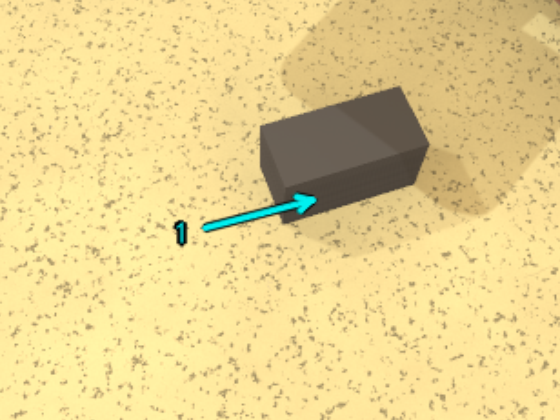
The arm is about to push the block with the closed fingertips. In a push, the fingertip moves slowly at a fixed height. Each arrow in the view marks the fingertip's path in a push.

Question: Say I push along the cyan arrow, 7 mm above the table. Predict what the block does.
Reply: It slides, and turns counterclockwise by about 20° (seen from above).
